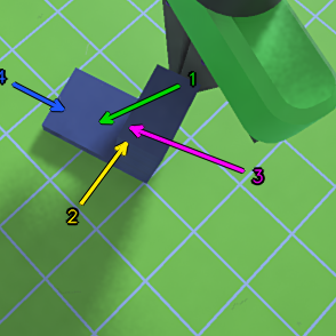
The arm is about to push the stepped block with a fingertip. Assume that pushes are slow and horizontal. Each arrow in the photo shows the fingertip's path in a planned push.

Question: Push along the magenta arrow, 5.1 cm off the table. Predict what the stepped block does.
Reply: It slides, and turns clockwise by about 15° (seen from above).
